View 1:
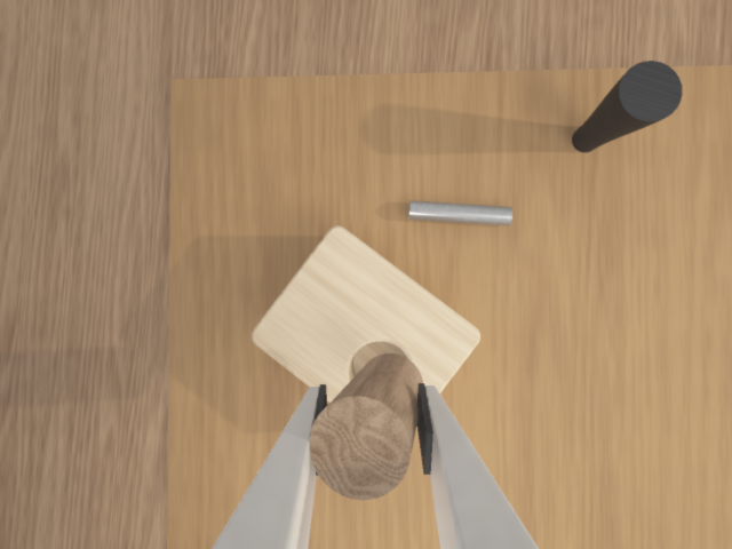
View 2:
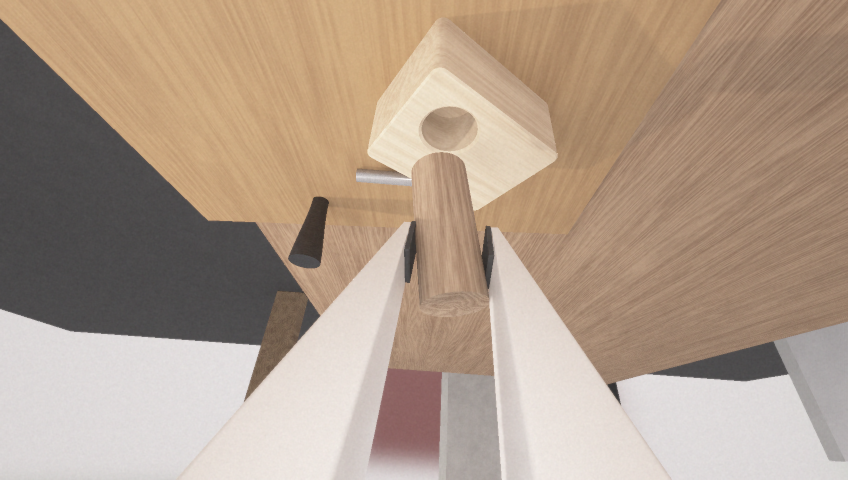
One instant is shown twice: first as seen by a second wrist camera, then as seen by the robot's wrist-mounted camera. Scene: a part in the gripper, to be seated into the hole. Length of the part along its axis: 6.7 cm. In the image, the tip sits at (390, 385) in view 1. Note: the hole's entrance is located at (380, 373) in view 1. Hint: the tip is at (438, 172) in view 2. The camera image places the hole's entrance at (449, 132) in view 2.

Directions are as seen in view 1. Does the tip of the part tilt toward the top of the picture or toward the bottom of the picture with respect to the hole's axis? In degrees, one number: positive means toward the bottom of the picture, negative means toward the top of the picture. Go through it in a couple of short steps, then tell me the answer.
Tip at (390, 385)
50 mm back along its center line: (370, 426)
If it were straight, that would be at (392, 423)
The difference has a component of 3.2 px toward the bottom of the picture
At about 3.47 px/mm, that's 3.2 / 3.47 = 0.9 mm
Its back end leans asin(0.9 / 50) = 1° that way, so its tip points toward the top of the picture
Answer: -1
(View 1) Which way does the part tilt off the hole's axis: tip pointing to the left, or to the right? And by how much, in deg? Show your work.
Tip at (390, 385)
50 mm back along its center line: (370, 426)
If it were straight, that would be at (392, 423)
The difference has a component of 22.2 px to the left
At about 3.44 px/mm, that's 22.2 / 3.44 = 6.5 mm
Its back end leans asin(6.5 / 50) = 7° that way, so its tip points to the right
Answer: Right, 7 deg
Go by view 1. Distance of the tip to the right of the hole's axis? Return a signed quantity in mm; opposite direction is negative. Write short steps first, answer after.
Tip at (390, 385), hole at (380, 373)
Gap along the axis ≈ 27.7 mm
Pushed straight in, it lands at (390, 372)
Its miss has a component of 10.0 px to the right
Scale that way ≈ 2.16 px/mm
Offset = 10.0 / 2.16 = 4.6 mm
Answer: +4.6
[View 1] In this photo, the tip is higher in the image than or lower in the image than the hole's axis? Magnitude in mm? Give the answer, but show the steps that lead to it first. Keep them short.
Tip at (390, 385), hole at (380, 373)
Gap along the axis ≈ 27.7 mm
Pushed straight in, it lands at (390, 372)
Its miss has a component of 0.6 px toward the top of the picture
Scale that way ≈ 2.17 px/mm
Offset = 0.6 / 2.17 = 0.3 mm
Answer: Higher, 0.3 mm
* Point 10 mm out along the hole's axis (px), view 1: (379, 377)
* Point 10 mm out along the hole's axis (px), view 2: (449, 146)
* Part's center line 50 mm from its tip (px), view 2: (449, 264)
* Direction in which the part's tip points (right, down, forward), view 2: [-0.07, -0.85, 0.53]
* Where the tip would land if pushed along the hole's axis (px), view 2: (440, 132)
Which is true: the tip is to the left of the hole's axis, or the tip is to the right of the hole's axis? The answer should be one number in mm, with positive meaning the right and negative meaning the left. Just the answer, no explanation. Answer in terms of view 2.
-4.6
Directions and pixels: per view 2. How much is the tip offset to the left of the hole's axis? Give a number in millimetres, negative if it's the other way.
+4.6
